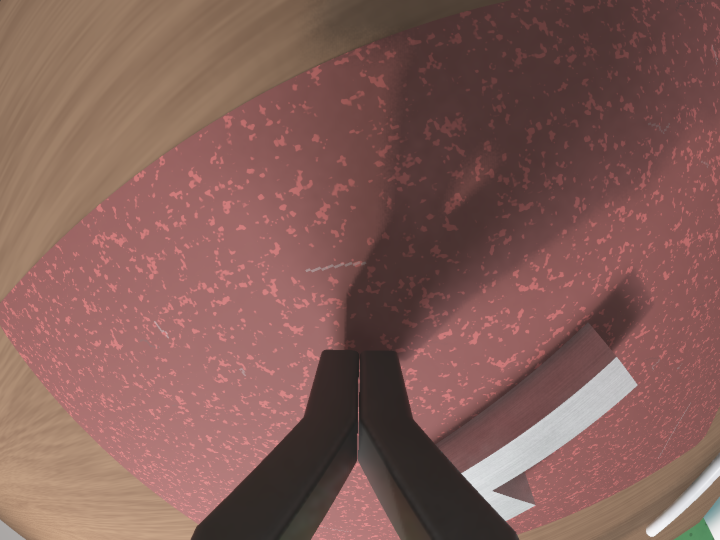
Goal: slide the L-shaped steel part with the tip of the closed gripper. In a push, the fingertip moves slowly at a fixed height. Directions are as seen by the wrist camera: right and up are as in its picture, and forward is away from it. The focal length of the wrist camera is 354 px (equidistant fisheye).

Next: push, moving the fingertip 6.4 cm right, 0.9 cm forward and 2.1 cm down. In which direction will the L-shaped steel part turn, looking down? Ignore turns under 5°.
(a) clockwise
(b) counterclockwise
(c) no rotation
a
